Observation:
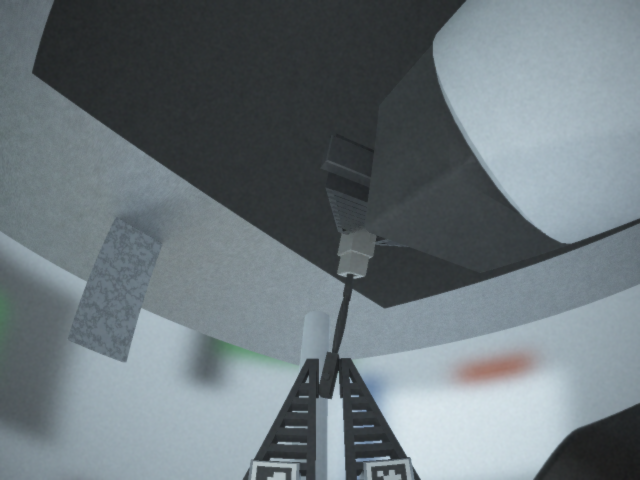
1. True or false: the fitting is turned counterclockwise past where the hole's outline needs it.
True

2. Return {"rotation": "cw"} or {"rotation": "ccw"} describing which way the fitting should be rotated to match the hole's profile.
{"rotation": "cw"}

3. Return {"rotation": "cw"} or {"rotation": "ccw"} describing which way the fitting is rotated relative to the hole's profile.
{"rotation": "ccw"}

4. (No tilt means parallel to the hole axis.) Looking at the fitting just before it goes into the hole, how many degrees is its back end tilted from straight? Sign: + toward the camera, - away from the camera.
+21°

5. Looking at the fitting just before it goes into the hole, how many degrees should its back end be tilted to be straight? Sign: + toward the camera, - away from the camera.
-21°
